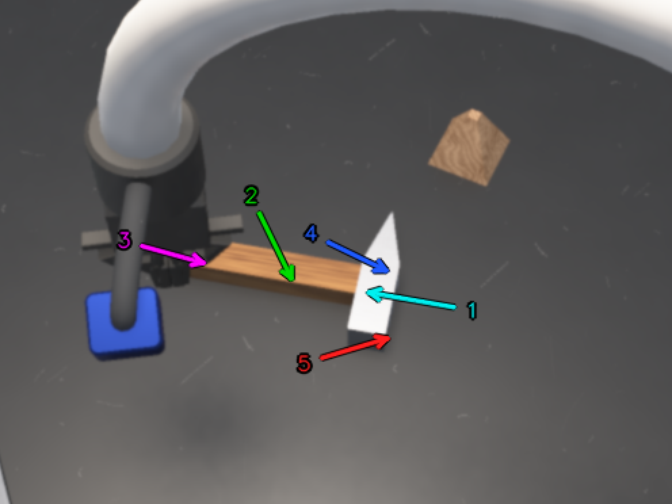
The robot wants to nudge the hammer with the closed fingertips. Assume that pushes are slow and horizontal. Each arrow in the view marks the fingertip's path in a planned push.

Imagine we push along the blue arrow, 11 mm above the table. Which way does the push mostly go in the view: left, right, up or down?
right

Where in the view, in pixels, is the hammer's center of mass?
(366, 289)

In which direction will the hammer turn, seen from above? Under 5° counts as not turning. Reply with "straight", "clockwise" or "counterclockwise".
clockwise
